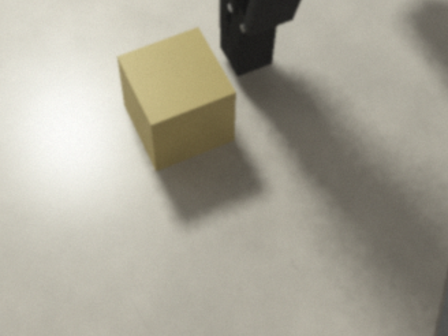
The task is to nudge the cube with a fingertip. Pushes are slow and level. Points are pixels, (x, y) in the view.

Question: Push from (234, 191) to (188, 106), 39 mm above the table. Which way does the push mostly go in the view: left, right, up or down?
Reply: up

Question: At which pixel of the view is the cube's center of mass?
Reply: (177, 99)

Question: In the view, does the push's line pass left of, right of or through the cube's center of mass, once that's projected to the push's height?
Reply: Through it

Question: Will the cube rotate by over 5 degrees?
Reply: No
